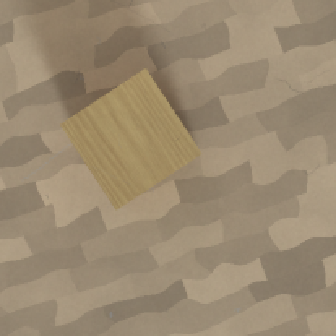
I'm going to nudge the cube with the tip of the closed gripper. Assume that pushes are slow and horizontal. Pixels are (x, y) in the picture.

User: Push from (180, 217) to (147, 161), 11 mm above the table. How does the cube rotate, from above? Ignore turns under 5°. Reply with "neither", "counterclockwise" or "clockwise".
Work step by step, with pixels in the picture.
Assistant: In the picture, it goes mostly up.
The center of mass is at (133, 138).
The push's line passes through the center of mass.
Pushing up, through the center of mass, slides it with almost no turn.
Answer: neither
